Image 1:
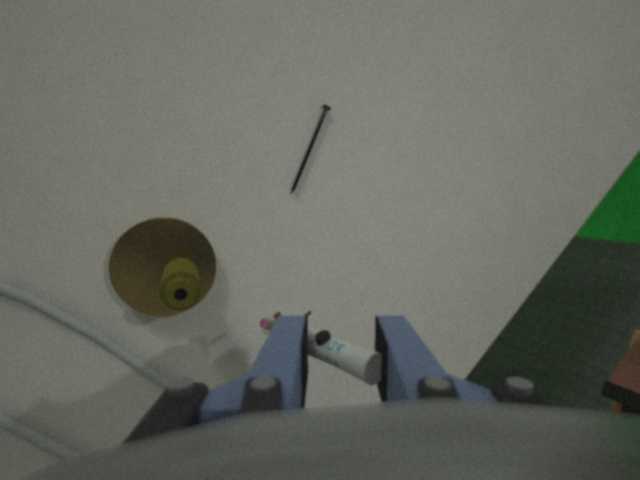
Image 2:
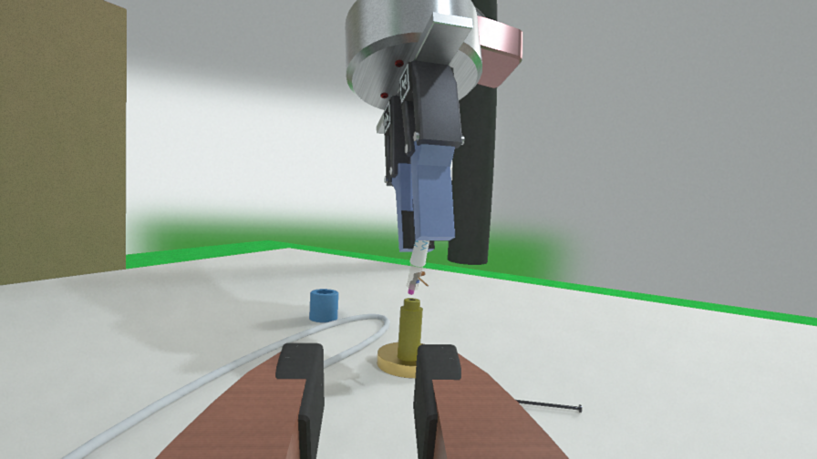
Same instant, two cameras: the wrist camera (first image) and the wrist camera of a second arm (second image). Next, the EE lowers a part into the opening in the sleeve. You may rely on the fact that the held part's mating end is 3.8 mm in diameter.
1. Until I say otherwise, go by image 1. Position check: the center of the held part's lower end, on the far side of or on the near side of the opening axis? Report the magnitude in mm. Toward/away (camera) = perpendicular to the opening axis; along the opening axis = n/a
Far side, 17.6 mm

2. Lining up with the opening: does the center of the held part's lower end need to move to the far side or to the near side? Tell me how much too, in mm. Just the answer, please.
Near side, 17.6 mm

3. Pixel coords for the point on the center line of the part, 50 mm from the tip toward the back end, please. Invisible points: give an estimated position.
[364, 364]

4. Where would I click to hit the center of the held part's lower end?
[263, 322]

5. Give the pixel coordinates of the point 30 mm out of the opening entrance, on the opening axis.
[180, 318]

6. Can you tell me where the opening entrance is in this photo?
[180, 294]

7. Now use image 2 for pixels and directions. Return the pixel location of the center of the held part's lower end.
[410, 293]

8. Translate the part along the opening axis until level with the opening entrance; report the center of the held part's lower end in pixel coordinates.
[409, 312]

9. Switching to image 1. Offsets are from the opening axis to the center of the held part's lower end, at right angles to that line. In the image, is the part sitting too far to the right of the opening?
Yes

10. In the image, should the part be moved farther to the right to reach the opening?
No

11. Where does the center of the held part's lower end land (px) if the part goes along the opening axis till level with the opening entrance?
[258, 313]

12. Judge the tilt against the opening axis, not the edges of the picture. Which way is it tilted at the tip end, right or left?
left

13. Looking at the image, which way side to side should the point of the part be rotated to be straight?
Right

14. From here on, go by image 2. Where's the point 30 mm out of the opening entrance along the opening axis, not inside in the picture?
[414, 254]

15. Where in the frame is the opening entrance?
[412, 299]

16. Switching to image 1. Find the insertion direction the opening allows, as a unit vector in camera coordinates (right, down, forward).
[-0.34, -0.13, 0.93]

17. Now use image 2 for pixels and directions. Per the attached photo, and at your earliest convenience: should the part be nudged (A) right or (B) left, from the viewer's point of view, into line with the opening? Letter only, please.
A

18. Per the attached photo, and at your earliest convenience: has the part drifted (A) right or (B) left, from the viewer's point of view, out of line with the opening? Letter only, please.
B
